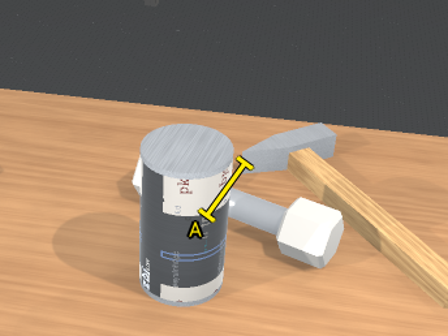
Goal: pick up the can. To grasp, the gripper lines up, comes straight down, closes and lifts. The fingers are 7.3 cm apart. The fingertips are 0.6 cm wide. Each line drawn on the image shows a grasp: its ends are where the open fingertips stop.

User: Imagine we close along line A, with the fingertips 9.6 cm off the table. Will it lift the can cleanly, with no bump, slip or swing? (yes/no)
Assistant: no
